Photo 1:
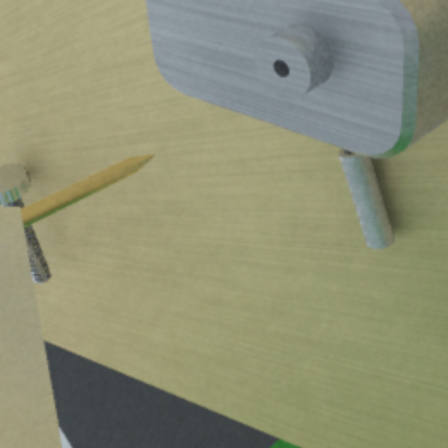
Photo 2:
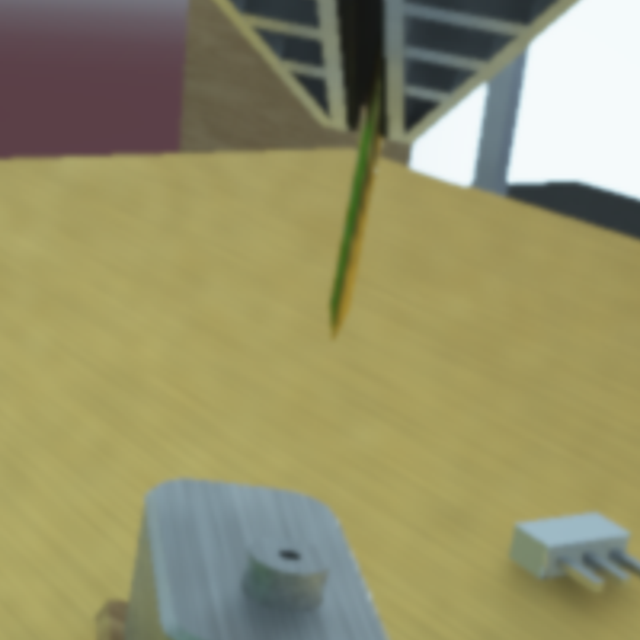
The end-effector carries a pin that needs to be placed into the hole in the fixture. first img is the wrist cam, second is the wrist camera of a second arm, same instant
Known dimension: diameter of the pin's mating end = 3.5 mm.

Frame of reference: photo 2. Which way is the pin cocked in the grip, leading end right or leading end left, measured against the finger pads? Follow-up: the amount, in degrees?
2° right
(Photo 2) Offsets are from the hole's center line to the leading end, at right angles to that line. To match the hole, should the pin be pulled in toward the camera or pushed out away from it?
Pushed out
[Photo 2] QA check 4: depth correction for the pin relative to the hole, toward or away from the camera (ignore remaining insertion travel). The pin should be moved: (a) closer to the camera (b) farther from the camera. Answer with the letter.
b
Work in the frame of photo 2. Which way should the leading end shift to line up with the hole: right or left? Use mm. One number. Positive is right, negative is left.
0.3
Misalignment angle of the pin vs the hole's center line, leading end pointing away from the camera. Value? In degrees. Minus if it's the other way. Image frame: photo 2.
-7
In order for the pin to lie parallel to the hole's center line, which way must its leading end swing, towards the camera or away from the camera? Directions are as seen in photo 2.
Away
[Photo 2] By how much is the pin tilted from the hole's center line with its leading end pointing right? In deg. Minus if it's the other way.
1
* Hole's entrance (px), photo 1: (281, 68)
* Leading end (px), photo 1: (154, 154)
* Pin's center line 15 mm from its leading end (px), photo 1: (89, 186)
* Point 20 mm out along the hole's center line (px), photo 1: (215, 107)
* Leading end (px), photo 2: (332, 340)
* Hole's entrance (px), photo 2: (289, 555)
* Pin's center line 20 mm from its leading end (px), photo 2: (357, 212)
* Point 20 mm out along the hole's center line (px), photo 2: (312, 447)
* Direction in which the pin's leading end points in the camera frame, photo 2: [-0.15, 0.92, 0.36]
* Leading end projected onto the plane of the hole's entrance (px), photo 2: (286, 559)
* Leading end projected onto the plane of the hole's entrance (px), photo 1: (289, 74)
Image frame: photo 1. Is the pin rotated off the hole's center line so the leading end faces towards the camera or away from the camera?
Towards
